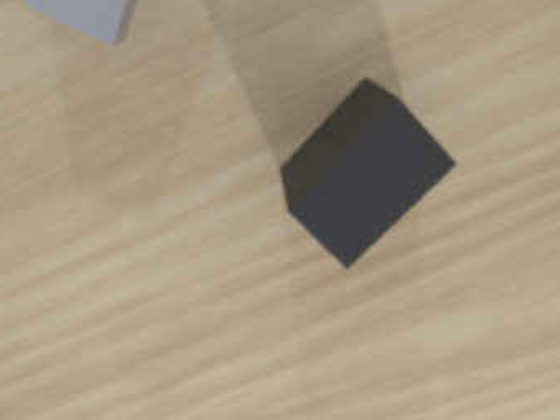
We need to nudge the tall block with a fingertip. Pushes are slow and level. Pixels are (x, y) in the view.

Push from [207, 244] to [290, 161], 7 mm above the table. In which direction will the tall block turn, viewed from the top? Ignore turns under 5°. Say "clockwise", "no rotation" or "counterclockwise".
clockwise
